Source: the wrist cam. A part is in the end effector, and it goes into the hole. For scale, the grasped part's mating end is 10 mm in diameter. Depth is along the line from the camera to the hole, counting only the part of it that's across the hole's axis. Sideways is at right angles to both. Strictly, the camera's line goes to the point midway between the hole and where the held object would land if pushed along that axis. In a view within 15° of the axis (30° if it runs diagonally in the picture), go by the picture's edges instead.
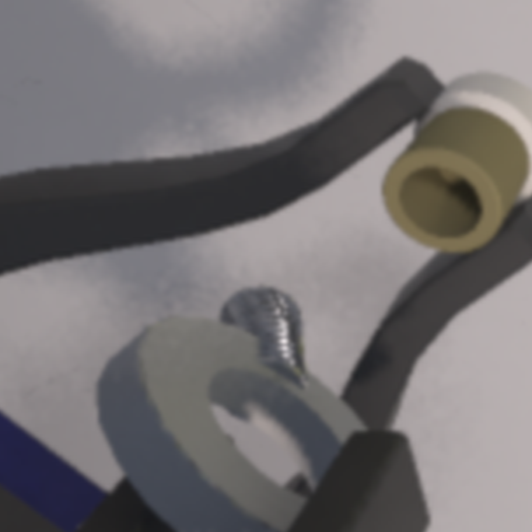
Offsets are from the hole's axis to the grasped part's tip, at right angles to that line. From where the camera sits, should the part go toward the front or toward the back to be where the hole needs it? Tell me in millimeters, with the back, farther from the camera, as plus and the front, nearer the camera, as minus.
-30.3 mm
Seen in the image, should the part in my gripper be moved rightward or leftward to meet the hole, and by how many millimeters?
Rightward, 8.6 mm
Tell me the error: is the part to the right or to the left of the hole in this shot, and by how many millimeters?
To the left, 8.6 millimeters
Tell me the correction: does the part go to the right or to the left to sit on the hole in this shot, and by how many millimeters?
To the right, 8.6 millimeters
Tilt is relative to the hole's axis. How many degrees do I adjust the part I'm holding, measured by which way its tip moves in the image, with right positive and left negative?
20°
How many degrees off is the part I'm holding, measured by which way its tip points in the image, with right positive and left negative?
-20°
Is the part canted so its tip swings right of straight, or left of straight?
Left
